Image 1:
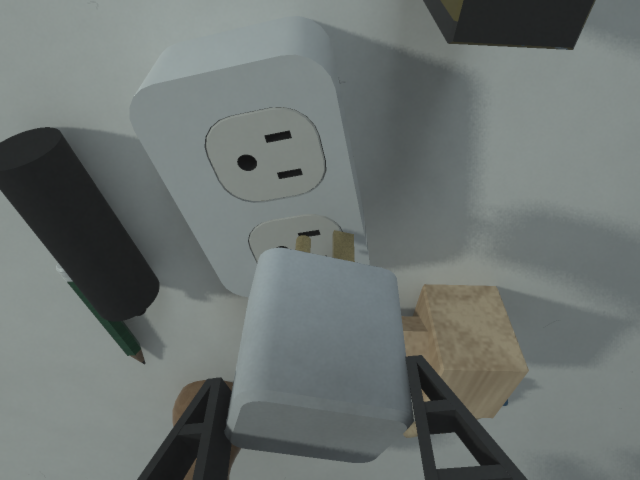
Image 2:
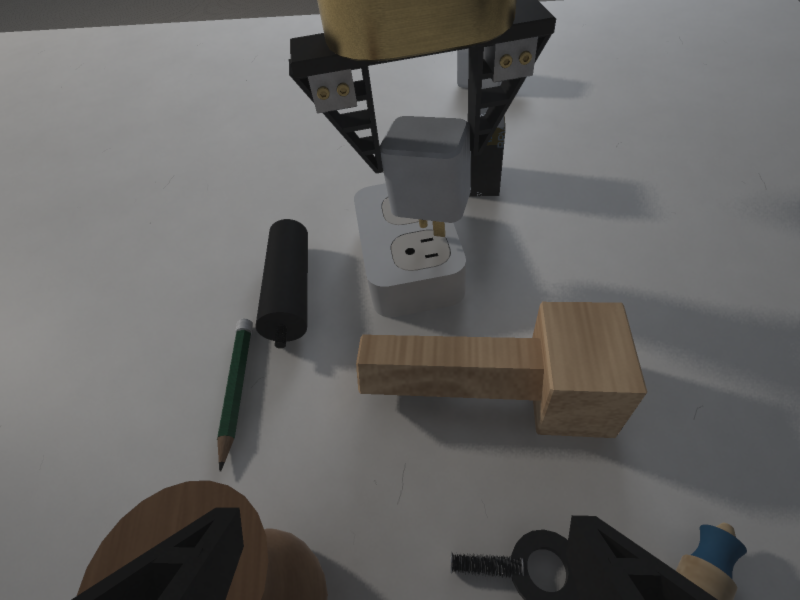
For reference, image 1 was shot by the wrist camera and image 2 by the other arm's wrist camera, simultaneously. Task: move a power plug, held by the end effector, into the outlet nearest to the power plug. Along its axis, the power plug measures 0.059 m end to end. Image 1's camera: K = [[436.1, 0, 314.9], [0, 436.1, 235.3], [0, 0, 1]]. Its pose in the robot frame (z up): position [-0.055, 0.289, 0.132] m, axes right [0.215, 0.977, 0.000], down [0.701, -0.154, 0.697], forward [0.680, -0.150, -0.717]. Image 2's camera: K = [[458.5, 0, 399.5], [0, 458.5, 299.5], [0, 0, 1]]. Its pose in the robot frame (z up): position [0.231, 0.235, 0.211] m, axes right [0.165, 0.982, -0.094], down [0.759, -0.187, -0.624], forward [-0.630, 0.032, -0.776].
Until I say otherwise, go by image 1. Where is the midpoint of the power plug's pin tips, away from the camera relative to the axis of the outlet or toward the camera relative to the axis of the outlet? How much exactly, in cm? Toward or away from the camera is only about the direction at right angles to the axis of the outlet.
Toward, 1.03 cm

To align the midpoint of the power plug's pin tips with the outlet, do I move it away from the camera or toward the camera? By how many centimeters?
Away, 1.03 cm

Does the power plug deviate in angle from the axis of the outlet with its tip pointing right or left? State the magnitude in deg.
Right, 2°

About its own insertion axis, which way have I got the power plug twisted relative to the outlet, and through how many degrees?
Clockwise, through 27 degrees.
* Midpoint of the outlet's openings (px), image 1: (298, 249)
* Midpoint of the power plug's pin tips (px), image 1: (321, 243)
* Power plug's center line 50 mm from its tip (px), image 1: (315, 396)
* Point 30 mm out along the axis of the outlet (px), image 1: (295, 322)
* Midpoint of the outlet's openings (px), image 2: (420, 249)
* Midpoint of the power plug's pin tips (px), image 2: (433, 227)
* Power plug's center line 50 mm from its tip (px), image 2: (425, 150)
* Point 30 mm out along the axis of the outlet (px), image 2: (416, 207)
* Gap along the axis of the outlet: 0.72 cm
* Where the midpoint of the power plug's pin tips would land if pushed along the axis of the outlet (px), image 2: (434, 236)
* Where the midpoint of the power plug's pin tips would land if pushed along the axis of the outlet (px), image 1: (321, 227)
